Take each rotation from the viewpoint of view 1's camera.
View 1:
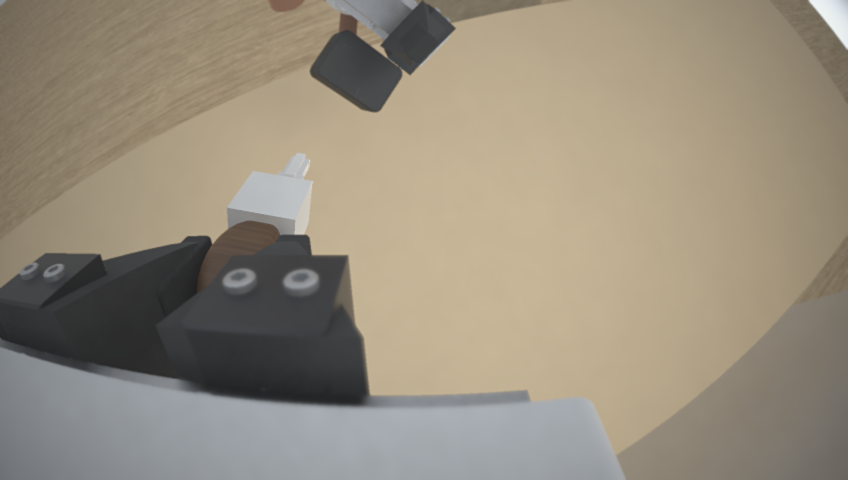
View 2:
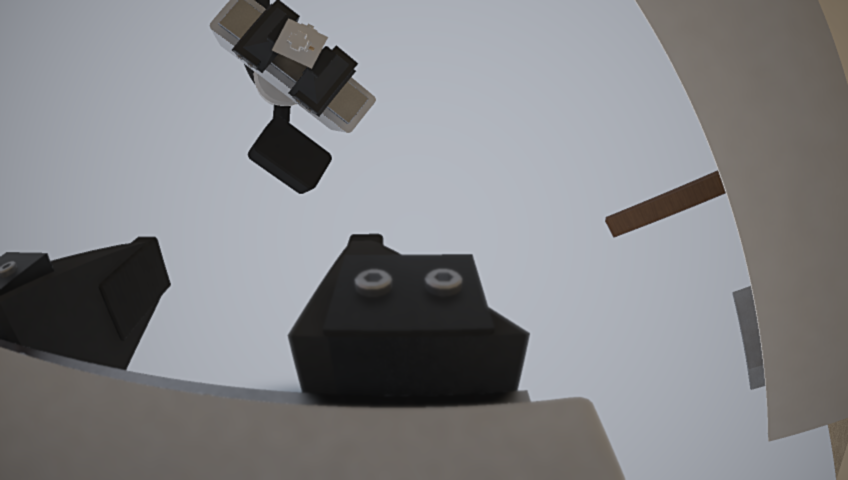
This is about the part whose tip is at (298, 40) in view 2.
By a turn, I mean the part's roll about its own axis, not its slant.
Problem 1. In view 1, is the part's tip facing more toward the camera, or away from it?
away
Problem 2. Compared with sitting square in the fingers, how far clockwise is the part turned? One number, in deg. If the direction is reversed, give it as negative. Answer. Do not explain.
13
